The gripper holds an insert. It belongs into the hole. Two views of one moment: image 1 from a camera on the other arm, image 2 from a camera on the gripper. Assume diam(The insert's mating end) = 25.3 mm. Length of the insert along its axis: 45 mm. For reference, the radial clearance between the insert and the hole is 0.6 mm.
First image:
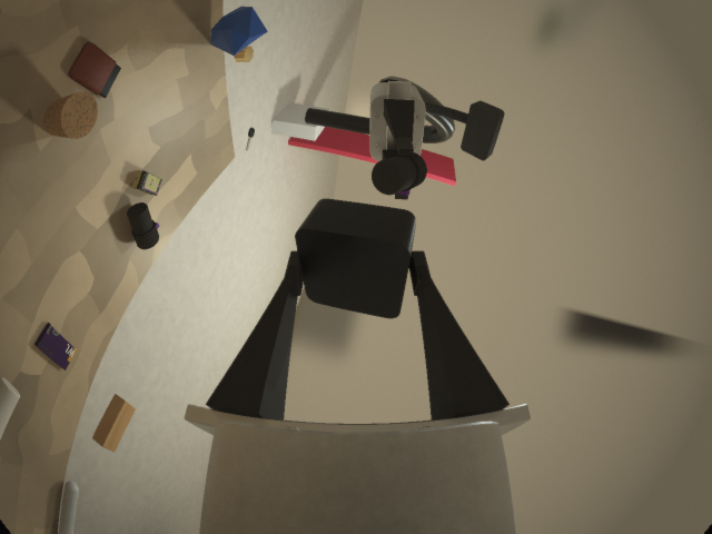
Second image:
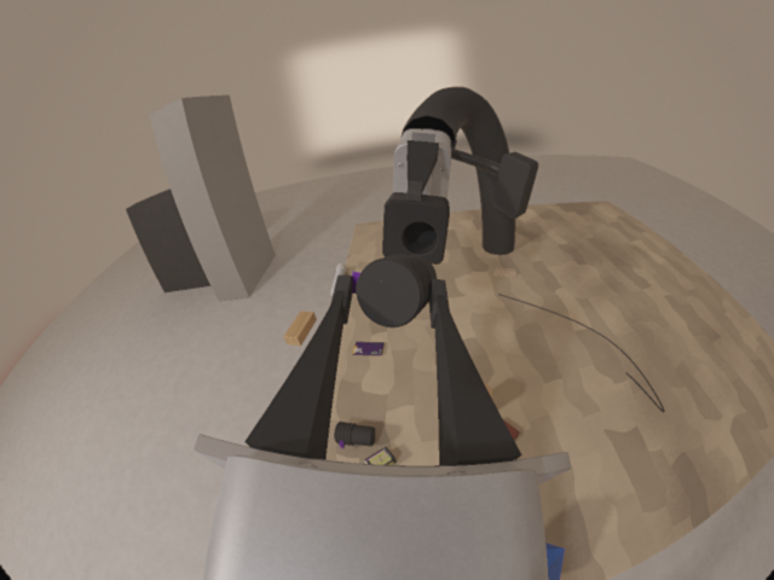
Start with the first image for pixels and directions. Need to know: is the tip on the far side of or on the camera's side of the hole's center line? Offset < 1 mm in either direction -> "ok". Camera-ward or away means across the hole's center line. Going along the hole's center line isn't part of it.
camera's side
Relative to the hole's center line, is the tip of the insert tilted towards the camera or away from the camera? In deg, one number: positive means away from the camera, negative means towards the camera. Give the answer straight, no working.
-6
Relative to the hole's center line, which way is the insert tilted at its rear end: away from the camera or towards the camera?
away
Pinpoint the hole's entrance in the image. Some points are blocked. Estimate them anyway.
[357, 234]
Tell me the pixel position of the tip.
[386, 177]
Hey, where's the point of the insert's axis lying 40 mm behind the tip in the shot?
[408, 169]
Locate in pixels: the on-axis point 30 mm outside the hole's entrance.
[370, 204]
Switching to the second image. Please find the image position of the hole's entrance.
[419, 238]
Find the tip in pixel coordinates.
[414, 277]
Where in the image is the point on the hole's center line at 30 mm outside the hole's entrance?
[416, 255]
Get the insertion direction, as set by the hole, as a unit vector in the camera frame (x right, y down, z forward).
[0.16, -0.48, 0.86]
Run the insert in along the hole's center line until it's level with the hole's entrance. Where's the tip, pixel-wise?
[422, 235]
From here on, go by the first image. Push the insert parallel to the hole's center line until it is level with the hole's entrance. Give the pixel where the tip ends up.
[363, 233]
